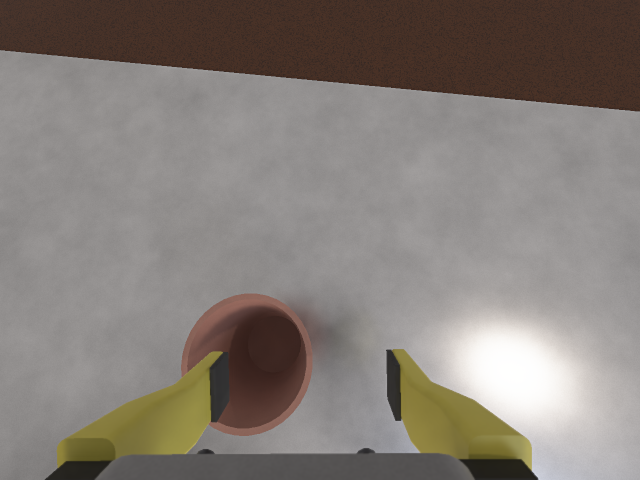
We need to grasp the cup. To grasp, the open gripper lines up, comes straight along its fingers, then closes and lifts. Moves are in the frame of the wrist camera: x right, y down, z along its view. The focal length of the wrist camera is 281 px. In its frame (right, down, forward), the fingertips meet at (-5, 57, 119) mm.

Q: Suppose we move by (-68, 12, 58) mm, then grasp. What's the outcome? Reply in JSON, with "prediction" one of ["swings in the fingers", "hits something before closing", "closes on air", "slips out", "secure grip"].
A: {"prediction": "secure grip"}

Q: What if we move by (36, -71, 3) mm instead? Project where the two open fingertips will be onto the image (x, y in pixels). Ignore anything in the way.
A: (313, 210) and (468, 205)

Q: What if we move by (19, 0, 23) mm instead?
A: (280, 354) and (412, 352)

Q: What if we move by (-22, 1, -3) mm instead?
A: (174, 382) and (335, 380)

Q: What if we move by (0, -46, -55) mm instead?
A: (152, 293) and (444, 287)

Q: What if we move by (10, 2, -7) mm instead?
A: (248, 387) and (415, 385)

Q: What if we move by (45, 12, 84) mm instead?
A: (329, 336) and (421, 335)

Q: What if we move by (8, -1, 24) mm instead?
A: (260, 351) and (391, 349)
